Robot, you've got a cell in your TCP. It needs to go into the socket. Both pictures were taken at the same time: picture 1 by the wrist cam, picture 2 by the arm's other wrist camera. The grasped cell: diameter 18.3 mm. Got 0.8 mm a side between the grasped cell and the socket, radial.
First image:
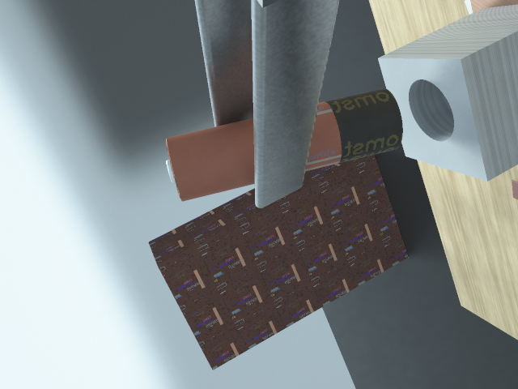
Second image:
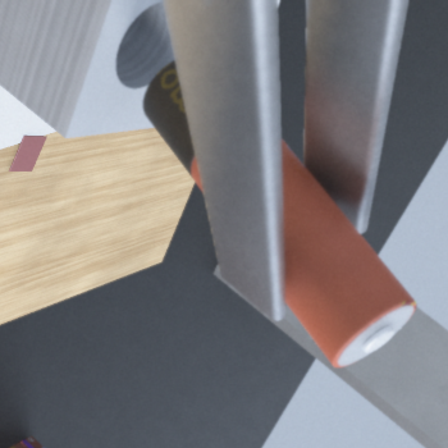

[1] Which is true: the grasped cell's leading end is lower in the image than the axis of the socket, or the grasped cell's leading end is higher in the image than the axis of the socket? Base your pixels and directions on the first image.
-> higher
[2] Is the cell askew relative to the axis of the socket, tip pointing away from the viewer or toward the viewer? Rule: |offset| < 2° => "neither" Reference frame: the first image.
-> toward
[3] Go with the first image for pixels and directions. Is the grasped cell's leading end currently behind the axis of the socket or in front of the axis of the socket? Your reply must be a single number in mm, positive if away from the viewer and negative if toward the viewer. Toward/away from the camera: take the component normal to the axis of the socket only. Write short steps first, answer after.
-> The first image: tip at (389, 118), socket at (430, 110)
The second image: tip at (181, 88), socket at (151, 46)
Let g be the gap along the axis, d the offset away from the first image's camera, and s the offset downward in the first image
s ≈ -3.4 mm
In the first image it looks 10.9 mm out along the axis: 0.85 g + 0.53 d + 0.01 s = 10.9
In the second image it looks 3.2 mm across the axis (down is positive): 0.72 d - 0.69 s = 3.2
Solving: g = 12.1 mm, d = 1.2 mm
So: +1.2
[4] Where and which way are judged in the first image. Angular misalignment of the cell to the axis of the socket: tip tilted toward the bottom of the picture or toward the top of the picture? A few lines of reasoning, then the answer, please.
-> Tip at (389, 118)
50 mm back along its center line: (225, 157)
If it were straight, that would be at (240, 194)
The difference has a component of 40.5 px toward the top of the picture
At about 3.57 px/mm, that's 40.5 / 3.57 = 11.3 mm
Its tail end leans asin(11.3 / 50) = 13° that way, so its tip points toward the bottom of the picture
So: down
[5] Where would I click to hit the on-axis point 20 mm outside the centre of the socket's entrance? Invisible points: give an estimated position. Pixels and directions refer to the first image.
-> (374, 139)
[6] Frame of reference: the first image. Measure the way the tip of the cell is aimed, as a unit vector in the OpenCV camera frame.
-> [0.96, -0.24, 0.11]
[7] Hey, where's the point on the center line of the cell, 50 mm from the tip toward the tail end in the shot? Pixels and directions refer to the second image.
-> (326, 272)
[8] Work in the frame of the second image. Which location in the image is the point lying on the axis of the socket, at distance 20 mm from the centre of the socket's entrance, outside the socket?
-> (222, 98)
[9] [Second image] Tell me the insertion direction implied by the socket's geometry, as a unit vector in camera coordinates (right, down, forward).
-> [-0.75, -0.60, 0.26]
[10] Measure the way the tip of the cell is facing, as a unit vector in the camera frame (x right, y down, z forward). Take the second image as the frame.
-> [-0.57, -0.76, 0.32]
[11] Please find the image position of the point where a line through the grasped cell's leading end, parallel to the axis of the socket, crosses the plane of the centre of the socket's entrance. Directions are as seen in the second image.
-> (139, 56)
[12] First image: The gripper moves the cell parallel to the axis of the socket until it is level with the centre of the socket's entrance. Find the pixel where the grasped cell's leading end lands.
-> (423, 101)
